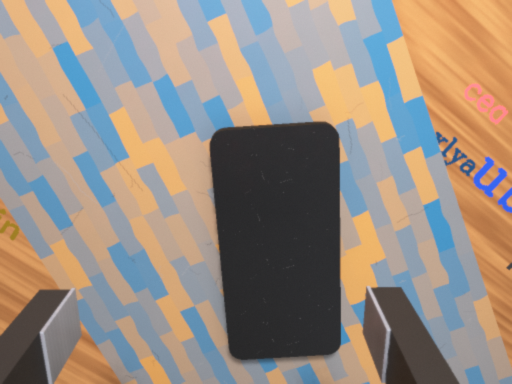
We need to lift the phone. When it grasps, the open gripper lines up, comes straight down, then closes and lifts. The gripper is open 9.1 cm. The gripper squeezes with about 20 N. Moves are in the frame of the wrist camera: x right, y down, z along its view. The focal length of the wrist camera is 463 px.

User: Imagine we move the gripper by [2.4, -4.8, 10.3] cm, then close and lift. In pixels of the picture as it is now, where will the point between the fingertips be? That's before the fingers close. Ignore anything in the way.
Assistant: [280, 174]

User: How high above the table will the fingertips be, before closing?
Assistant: 0.5 cm

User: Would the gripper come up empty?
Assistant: No.
